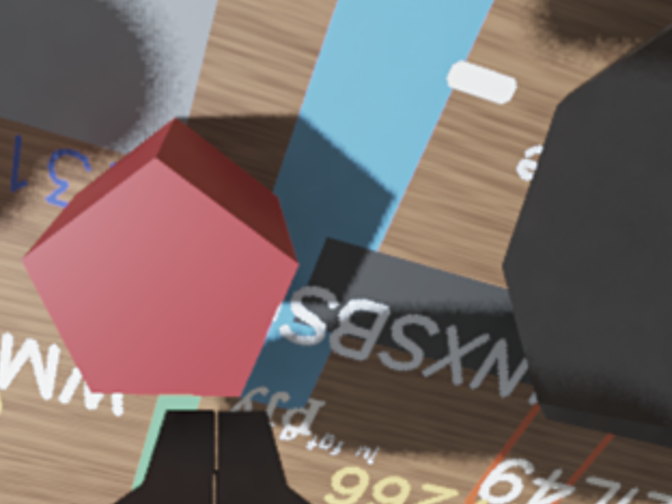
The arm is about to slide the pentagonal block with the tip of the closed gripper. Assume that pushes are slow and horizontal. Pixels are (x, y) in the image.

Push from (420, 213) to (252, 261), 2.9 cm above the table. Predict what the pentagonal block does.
It slides along with almost no turn.
